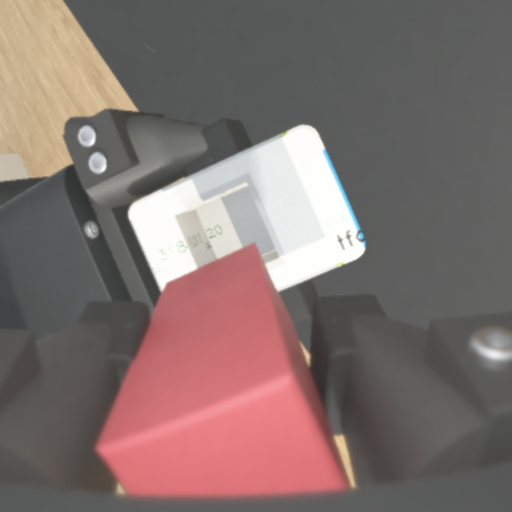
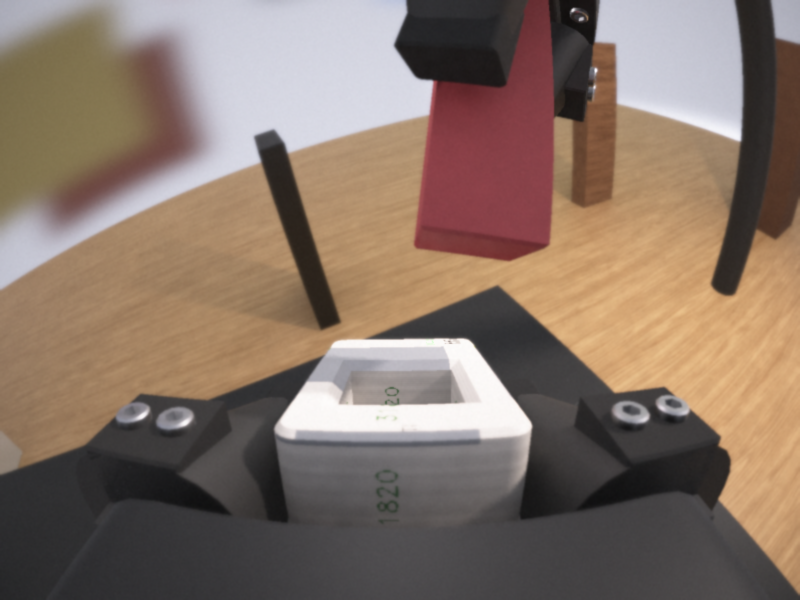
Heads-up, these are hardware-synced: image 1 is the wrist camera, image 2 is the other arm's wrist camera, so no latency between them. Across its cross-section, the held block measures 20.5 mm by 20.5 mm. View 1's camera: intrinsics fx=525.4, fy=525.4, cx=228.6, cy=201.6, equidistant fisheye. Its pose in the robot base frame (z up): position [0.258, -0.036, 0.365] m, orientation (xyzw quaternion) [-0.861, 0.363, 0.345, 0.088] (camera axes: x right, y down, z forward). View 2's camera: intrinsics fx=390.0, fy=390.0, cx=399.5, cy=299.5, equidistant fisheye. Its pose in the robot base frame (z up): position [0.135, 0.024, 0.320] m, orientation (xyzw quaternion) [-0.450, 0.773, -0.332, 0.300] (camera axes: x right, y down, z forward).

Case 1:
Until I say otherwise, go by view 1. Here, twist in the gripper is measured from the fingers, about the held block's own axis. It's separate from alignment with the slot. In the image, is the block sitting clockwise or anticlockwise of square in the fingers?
anticlockwise

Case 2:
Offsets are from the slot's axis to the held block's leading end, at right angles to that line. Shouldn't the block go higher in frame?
Yes

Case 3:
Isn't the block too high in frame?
No

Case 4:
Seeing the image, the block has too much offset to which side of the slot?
The right

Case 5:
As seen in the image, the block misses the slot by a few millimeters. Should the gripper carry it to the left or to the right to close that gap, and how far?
To the left, 6 mm

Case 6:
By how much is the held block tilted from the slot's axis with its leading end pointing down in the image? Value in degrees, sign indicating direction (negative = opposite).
-4

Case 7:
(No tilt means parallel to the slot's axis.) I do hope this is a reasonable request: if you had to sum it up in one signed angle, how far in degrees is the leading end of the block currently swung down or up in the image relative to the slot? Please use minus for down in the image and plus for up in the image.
+4°
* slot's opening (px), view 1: (224, 237)
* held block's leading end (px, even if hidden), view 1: (230, 304)
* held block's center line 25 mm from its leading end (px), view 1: (232, 349)
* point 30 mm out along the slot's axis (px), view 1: (196, 253)
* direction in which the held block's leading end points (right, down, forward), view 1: [0.00, -0.11, 0.99]
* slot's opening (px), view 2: (401, 378)
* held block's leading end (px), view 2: (473, 248)
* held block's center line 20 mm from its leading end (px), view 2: (482, 144)
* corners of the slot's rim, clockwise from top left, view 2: (350, 362), (451, 361), (468, 398), (334, 400)
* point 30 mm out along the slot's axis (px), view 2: (399, 210)
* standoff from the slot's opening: 23 mm
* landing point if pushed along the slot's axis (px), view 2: (471, 376)
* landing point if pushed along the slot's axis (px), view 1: (246, 282)
